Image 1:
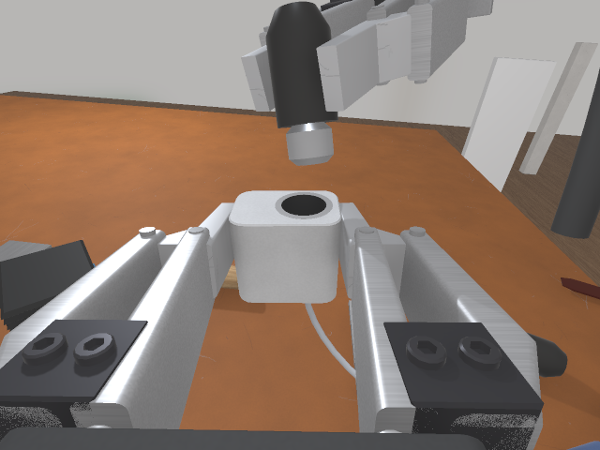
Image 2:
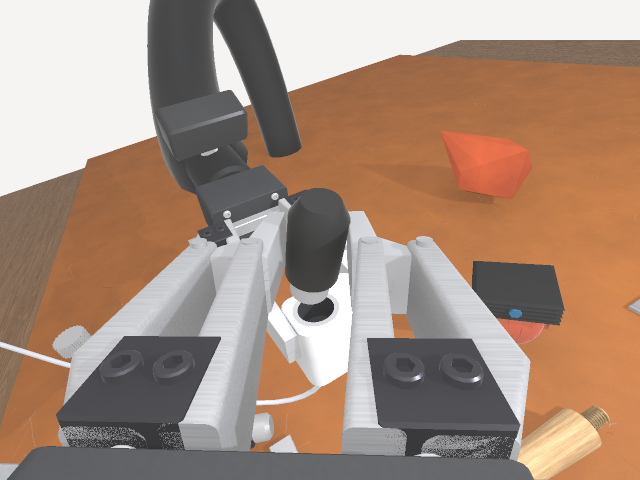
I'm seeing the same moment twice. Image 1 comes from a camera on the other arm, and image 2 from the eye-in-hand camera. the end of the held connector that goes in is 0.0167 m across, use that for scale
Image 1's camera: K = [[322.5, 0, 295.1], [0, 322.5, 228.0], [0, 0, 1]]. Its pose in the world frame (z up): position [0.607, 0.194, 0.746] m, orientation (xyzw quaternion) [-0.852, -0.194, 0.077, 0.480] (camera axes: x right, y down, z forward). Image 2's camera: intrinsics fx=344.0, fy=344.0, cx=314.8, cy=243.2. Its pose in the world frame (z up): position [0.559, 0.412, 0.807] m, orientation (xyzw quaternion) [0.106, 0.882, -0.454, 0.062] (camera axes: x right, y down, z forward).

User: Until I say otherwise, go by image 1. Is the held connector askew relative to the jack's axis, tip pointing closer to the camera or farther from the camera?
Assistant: Closer
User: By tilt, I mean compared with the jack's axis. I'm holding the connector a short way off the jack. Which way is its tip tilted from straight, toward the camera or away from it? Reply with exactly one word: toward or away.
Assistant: toward
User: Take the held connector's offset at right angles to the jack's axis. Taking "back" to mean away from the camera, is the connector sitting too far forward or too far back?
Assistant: too far back
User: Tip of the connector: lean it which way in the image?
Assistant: Left
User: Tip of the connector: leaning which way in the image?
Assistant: Right
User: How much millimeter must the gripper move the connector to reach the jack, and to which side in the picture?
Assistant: 3.1 mm to the left
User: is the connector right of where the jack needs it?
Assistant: yes
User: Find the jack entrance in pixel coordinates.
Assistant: [303, 204]
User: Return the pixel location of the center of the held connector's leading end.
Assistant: [312, 163]
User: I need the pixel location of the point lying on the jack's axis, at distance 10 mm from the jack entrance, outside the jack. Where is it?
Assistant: [303, 180]
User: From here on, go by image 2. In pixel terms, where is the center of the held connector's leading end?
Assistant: [309, 291]
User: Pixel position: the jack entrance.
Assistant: [315, 308]
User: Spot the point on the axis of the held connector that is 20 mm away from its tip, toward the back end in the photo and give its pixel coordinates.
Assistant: [313, 260]
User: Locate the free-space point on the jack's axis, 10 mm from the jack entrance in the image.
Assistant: [312, 292]
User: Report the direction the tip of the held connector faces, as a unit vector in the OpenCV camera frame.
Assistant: [-0.10, 0.71, 0.70]
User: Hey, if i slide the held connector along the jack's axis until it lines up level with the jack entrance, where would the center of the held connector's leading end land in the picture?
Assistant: [314, 316]
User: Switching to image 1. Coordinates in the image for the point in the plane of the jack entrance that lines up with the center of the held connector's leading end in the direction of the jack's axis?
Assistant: [311, 199]
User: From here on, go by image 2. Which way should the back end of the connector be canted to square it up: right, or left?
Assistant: It should be canted left.
